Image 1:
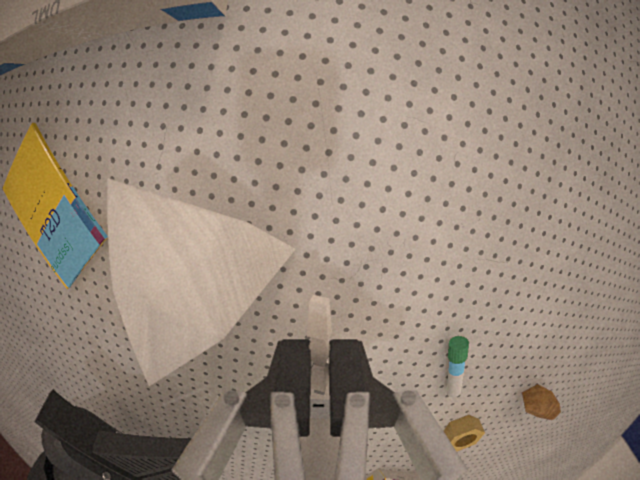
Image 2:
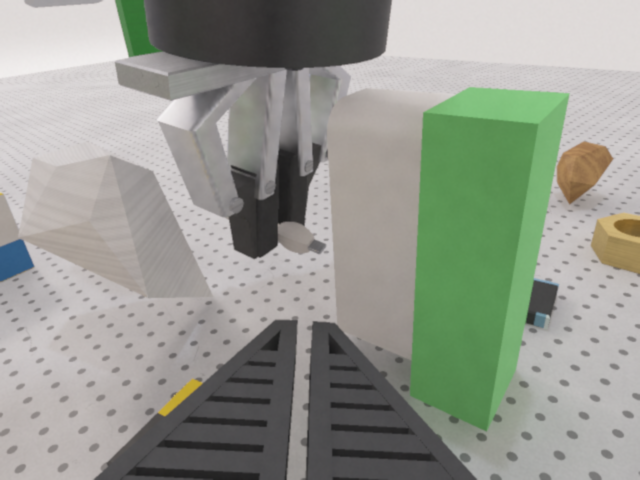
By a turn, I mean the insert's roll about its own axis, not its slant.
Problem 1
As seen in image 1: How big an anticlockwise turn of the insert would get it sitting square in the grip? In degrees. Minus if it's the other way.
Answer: 18
